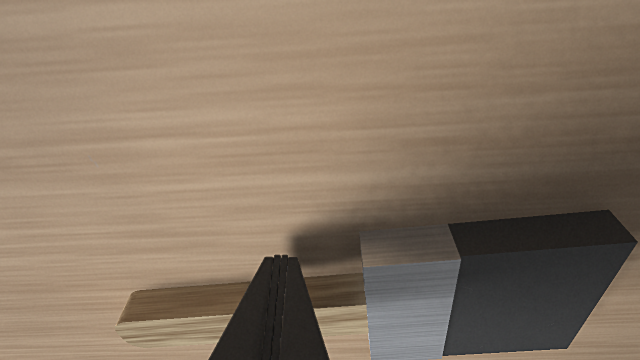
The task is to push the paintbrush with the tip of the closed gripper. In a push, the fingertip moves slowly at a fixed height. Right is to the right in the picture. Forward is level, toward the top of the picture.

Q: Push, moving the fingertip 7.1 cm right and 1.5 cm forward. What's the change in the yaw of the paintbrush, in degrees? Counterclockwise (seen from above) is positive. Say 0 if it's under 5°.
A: -32
